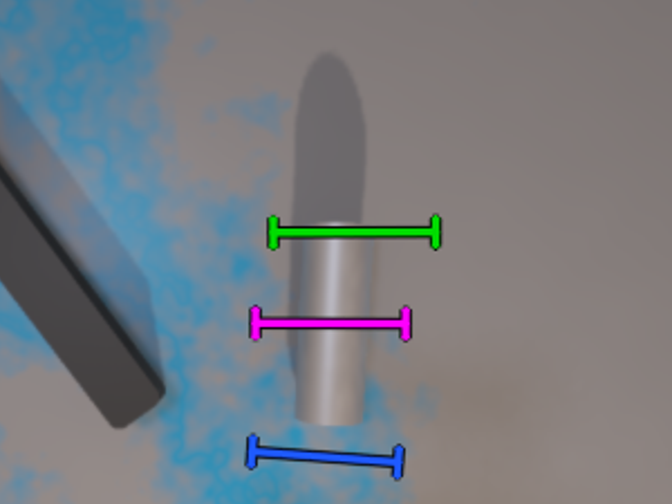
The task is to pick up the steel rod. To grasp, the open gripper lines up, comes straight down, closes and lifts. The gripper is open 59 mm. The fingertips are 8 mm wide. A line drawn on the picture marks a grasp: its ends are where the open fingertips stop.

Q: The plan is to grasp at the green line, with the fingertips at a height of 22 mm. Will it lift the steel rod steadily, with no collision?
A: No.
